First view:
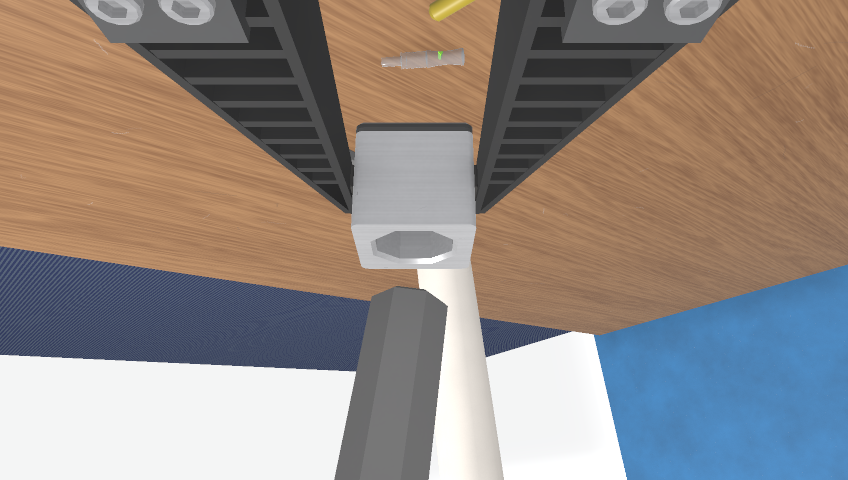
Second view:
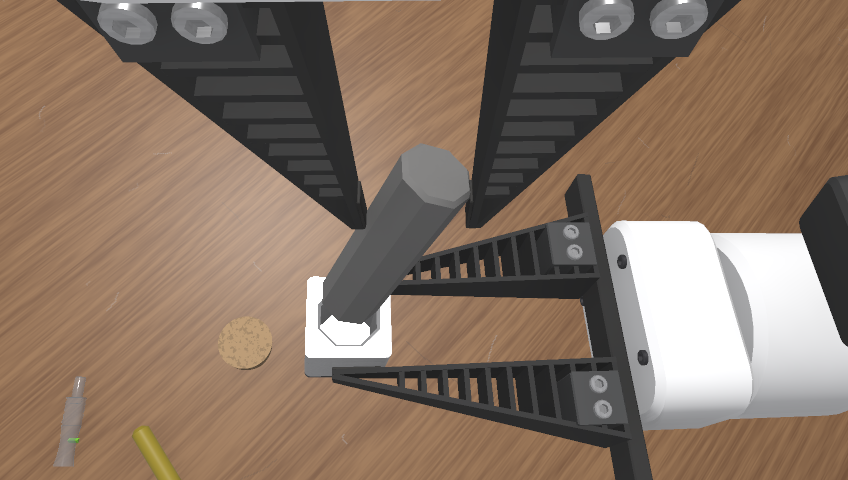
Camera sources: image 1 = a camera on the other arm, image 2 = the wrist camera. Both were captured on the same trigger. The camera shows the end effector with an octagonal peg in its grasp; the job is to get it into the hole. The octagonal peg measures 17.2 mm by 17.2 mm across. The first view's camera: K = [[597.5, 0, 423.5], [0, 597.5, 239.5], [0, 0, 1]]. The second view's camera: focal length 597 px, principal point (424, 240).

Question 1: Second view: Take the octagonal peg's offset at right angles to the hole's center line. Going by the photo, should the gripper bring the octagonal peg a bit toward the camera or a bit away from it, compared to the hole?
A bit toward the camera, 0.8 mm.

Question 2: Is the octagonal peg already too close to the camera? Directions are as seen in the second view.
No

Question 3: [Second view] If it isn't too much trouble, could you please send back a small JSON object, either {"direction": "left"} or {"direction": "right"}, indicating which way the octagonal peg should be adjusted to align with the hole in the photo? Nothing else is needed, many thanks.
{"direction": "right"}

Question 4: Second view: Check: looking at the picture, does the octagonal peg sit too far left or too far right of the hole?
Too far left

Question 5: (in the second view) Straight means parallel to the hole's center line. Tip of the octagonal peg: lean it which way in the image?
Right

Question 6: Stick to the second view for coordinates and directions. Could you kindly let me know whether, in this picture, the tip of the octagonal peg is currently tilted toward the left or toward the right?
The tip is tilted toward the left.

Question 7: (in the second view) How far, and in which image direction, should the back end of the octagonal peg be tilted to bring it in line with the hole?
13° to the left

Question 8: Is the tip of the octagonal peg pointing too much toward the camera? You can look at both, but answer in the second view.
Yes
